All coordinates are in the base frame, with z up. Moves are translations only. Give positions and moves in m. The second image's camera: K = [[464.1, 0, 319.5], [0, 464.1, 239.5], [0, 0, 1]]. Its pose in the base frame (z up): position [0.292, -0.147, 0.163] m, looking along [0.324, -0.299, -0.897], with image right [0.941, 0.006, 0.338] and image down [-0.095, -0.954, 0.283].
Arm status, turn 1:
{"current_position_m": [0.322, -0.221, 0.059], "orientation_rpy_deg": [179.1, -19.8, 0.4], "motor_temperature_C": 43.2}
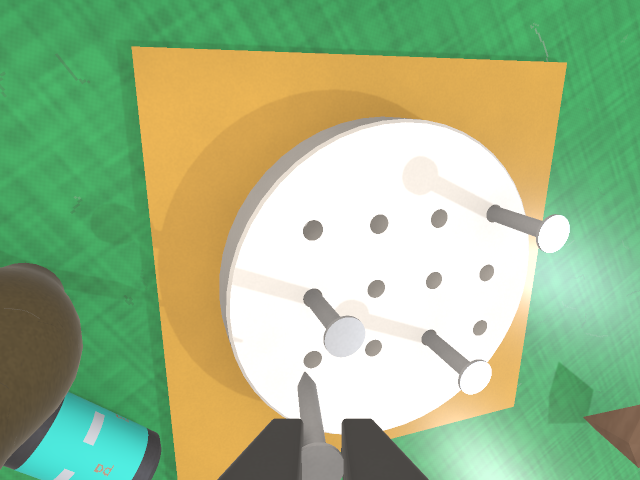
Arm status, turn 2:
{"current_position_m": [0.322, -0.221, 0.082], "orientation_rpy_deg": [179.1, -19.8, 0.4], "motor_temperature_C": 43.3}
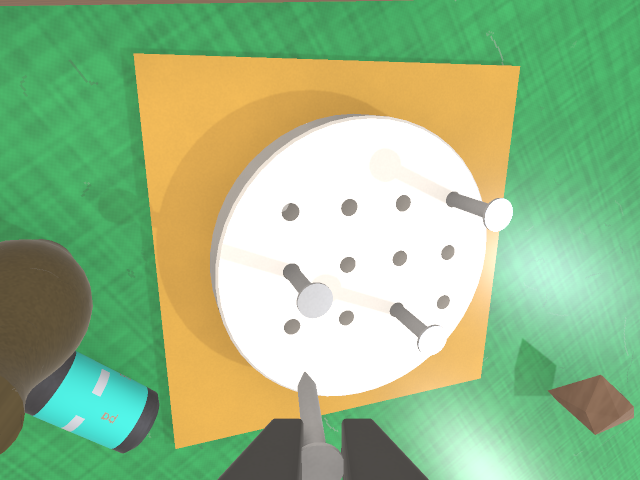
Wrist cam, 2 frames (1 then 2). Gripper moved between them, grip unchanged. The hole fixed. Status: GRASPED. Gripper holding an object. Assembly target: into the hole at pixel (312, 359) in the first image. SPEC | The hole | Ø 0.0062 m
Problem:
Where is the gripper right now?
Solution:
[0.322, -0.221, 0.082]
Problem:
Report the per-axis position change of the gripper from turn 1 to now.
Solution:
[0.000, 0.000, 0.023]
